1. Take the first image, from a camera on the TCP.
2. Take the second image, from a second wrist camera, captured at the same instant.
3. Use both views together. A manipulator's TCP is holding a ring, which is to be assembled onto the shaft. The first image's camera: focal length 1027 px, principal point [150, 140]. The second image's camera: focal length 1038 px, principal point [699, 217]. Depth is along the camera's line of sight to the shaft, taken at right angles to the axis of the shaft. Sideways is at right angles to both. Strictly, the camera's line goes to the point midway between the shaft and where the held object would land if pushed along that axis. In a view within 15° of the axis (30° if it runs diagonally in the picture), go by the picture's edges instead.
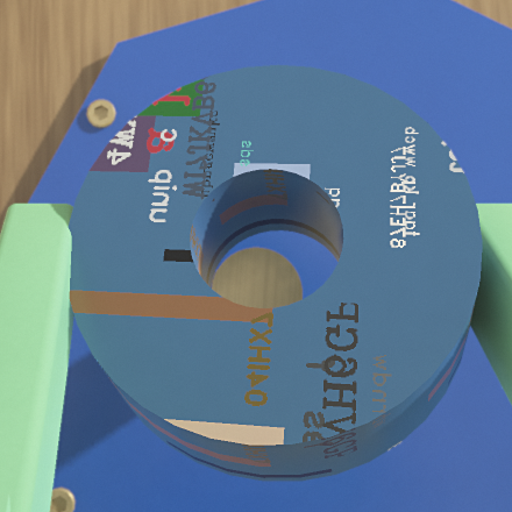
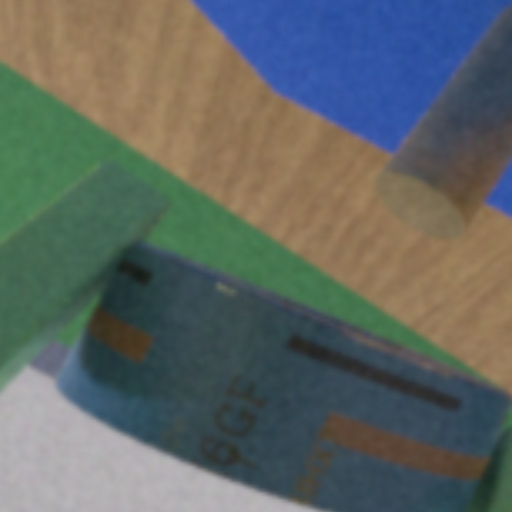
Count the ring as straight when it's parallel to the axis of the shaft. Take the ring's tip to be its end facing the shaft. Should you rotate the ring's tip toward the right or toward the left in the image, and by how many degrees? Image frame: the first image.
Toward the left, 10.7°

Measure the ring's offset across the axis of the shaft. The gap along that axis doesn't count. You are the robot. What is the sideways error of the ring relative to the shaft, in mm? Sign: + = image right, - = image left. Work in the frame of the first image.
+0.6 mm

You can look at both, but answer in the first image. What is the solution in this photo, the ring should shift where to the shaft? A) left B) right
A

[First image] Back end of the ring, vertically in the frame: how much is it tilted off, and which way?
18.9°, up

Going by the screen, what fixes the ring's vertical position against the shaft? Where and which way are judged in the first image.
Bring it higher

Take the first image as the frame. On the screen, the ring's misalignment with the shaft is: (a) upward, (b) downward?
(b) downward

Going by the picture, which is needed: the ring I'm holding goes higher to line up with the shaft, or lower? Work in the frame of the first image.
higher
